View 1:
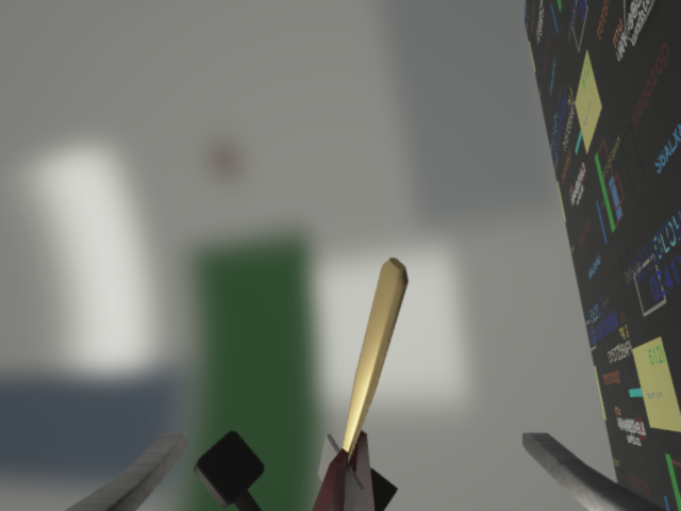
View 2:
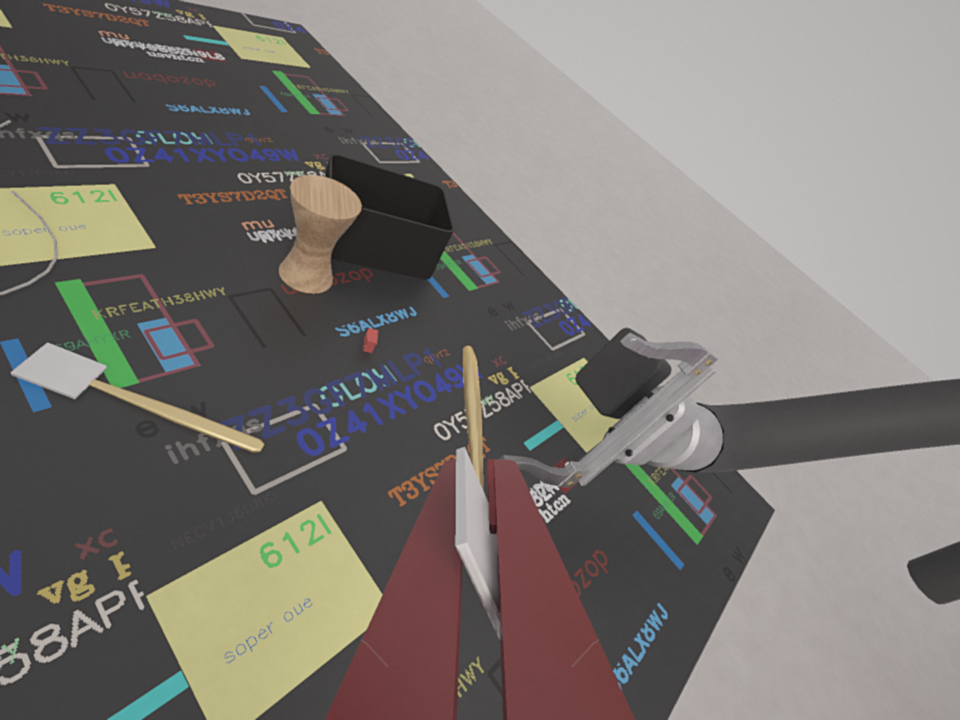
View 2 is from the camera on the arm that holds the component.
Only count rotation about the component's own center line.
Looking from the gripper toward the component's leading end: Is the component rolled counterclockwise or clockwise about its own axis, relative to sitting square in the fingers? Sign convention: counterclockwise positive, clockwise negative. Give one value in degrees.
20
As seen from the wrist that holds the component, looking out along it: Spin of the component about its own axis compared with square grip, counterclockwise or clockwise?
counterclockwise
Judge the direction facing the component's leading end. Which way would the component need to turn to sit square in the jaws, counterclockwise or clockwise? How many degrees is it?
counterclockwise, 20°
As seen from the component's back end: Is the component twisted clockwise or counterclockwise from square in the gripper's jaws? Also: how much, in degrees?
counterclockwise, 20°
